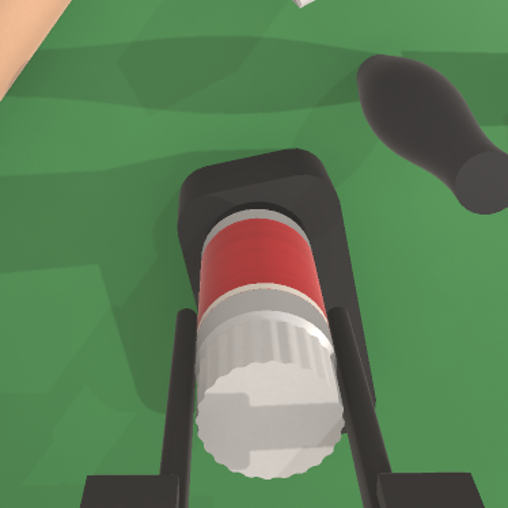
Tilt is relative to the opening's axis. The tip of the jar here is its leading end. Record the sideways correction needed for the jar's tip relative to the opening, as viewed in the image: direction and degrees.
Left, 3°
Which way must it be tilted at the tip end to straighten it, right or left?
left
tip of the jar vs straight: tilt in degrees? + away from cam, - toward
-2°
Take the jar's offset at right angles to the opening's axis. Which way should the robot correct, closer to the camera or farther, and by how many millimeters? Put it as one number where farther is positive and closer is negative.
+3 mm
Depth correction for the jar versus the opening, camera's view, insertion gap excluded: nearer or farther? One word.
farther
